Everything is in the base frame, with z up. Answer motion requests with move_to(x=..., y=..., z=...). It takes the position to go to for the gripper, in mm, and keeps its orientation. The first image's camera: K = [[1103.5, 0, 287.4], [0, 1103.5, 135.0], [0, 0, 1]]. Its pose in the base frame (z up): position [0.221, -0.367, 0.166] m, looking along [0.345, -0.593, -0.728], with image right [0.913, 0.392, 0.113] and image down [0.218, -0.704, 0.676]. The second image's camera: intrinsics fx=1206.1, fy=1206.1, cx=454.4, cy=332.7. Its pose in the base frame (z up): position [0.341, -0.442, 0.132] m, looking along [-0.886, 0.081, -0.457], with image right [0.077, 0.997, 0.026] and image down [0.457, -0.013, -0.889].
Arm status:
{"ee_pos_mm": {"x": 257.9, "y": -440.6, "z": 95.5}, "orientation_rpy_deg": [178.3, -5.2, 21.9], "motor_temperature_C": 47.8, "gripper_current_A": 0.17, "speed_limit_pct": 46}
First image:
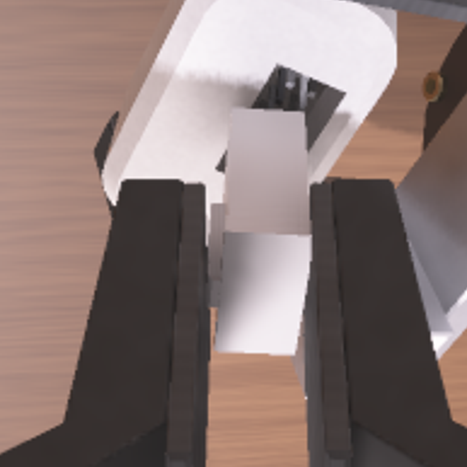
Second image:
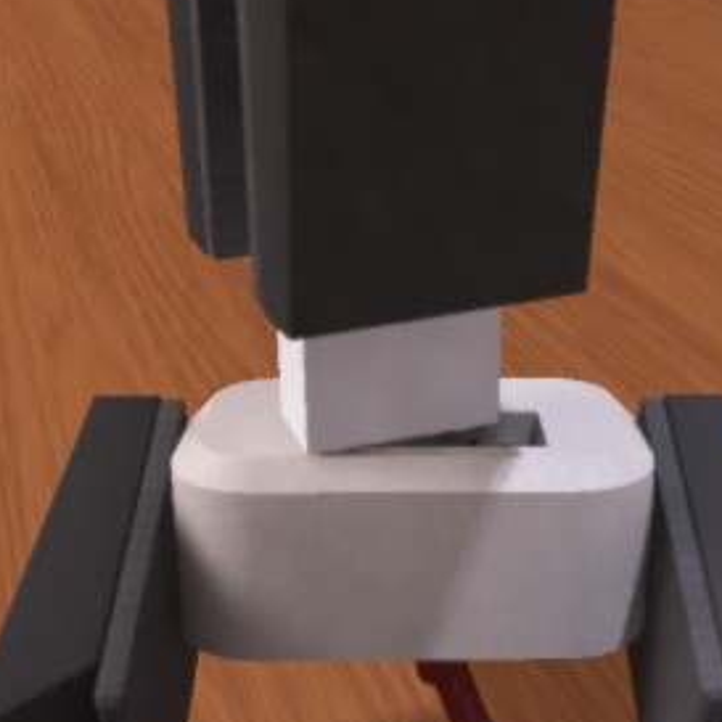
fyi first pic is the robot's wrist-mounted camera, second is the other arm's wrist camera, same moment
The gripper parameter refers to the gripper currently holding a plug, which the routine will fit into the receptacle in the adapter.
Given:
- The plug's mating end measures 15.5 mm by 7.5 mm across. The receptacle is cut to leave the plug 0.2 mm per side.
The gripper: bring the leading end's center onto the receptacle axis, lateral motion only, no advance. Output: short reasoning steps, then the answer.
Now at {"x": 257.9, "y": -440.6, "z": 95.5}
Move by {"x": 0.2, "y": 4.2, "z": 0.0}
x: 257.9 + 0.2 = 258.1
y: -440.6 + 4.2 = -436.4
z: 95.5 + 0.0 = 95.5
Answer: move_to(x=258.1, y=-436.4, z=95.5)

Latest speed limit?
46%

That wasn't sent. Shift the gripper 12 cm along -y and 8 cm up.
move_to(x=257.9, y=-560.6, z=175.5)
